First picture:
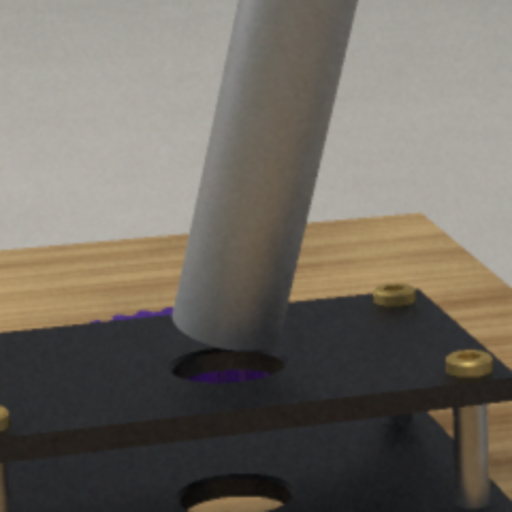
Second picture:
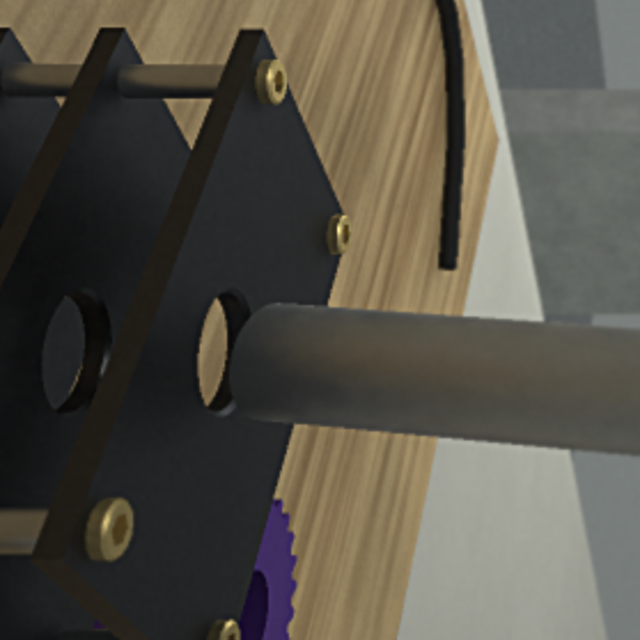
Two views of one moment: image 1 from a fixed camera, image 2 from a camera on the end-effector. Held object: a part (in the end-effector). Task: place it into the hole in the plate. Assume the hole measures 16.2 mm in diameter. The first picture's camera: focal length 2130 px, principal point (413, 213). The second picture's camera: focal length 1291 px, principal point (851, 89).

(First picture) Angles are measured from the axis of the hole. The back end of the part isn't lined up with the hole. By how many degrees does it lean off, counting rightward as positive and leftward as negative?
+14°
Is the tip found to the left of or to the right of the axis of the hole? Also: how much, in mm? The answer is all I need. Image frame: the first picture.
0.0 mm
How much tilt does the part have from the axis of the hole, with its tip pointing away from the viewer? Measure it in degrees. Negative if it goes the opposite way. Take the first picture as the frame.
+10
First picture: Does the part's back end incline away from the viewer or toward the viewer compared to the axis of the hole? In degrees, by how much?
10 degrees toward
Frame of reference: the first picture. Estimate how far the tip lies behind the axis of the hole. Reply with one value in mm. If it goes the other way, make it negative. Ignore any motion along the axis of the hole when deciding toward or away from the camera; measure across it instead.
+2.0
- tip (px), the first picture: (226, 324)
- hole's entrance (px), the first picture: (228, 364)
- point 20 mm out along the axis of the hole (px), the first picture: (221, 229)
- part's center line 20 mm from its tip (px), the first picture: (254, 199)
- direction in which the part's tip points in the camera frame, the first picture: [-0.23, 0.90, 0.36]
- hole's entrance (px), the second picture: (227, 351)
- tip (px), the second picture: (270, 361)
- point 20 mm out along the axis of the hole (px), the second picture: (375, 350)
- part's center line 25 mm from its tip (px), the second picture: (430, 374)
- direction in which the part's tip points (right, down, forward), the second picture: [-0.97, -0.02, 0.25]
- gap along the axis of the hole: 5.3 mm
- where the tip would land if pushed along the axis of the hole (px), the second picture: (231, 361)
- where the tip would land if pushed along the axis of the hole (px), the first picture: (228, 359)
